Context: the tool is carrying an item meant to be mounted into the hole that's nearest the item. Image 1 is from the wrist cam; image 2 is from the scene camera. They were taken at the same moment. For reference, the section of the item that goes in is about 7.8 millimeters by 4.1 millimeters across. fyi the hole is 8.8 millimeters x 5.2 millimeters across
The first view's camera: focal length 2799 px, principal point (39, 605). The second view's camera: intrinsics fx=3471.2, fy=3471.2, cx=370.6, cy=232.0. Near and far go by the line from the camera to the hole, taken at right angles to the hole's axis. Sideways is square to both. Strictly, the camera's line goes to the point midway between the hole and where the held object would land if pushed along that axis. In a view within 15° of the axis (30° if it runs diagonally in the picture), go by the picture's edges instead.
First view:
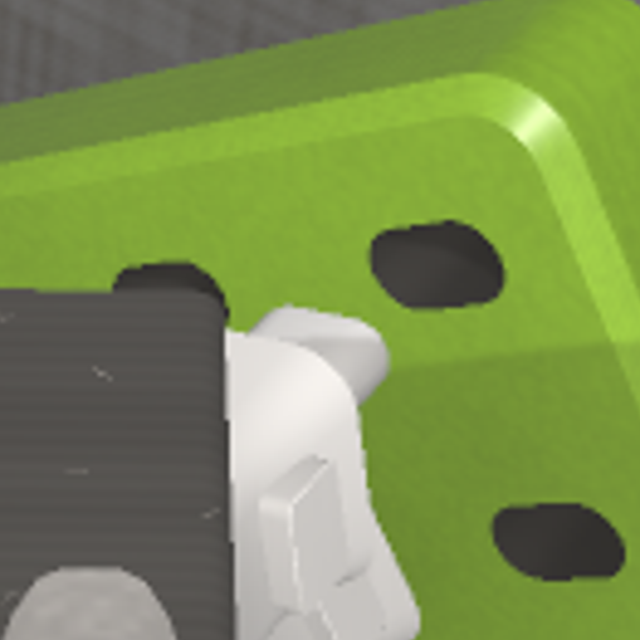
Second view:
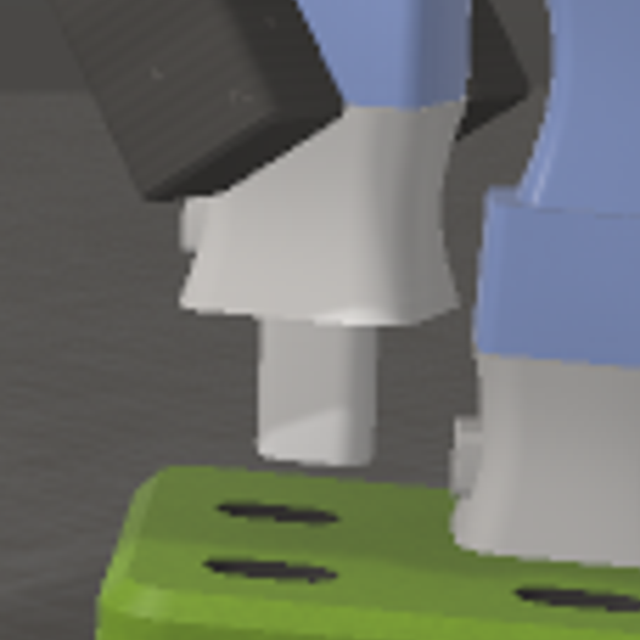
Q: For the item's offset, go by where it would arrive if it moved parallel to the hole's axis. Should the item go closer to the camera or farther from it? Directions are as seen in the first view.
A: Closer
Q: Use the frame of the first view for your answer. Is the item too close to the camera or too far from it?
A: Too far
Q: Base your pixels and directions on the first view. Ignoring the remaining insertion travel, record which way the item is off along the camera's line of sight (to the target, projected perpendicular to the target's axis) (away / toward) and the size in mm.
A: Away, 1.8 mm
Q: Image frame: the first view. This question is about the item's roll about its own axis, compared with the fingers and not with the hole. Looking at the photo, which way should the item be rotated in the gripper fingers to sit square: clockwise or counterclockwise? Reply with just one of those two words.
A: clockwise
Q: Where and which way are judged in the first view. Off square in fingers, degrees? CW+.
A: -12°
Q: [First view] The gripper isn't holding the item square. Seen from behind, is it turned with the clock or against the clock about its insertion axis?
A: It's turned against the clock.
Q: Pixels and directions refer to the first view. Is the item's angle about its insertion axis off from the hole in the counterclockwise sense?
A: No.
